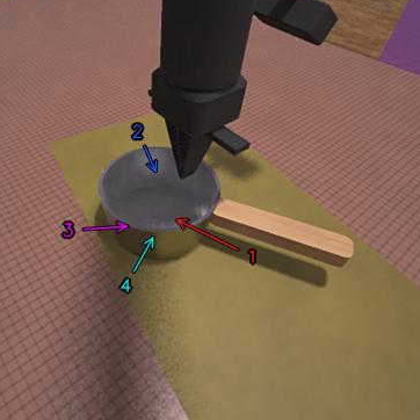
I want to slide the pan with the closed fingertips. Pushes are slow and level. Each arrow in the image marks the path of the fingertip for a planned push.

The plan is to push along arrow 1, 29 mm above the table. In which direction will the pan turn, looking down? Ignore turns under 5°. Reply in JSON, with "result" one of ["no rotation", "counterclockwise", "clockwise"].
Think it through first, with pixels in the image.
The push goes from [237, 249] to [177, 220].
In the image, it goes mostly left.
The center of mass is at [166, 209]. Projected to the push's height, it's at [167, 202].
The push's line passes below the center of mass.
Pushing left, below the center of mass, turns it clockwise.
Answer: {"result": "clockwise"}
